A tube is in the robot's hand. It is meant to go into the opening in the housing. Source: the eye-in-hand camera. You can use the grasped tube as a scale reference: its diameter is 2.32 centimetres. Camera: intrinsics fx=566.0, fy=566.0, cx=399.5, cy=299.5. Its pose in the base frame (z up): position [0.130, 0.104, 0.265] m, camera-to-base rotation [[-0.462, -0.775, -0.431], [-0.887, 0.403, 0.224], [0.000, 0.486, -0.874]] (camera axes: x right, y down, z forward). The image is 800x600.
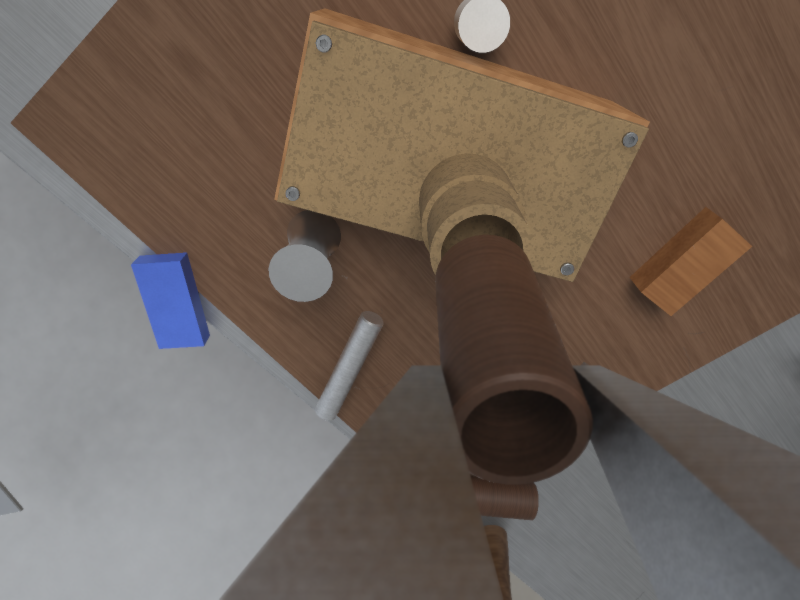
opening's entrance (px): (481, 253)
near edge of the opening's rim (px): (471, 216)
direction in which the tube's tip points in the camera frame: [0.03, -0.49, 0.87]
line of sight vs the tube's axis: 28 deg
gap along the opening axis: 42.1 mm
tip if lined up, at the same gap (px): (503, 323)
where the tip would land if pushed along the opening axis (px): (465, 216)

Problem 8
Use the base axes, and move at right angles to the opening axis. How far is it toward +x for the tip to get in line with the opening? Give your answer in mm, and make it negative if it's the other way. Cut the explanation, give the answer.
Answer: -13.6

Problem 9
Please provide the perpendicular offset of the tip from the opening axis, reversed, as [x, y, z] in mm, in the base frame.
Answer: [-13.6, 0.5, 0.0]

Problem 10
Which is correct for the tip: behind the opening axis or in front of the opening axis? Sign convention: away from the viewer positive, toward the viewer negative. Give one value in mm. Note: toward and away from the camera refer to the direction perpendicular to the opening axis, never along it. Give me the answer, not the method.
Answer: -13.5

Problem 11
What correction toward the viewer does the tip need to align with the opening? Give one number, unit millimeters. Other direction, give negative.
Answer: -13.5

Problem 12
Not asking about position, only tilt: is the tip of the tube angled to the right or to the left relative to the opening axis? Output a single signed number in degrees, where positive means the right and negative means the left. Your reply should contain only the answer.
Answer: 1

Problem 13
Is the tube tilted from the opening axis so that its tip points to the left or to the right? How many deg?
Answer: right, 1 deg

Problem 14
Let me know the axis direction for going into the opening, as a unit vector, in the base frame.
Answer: [0.00, 0.00, -1.00]
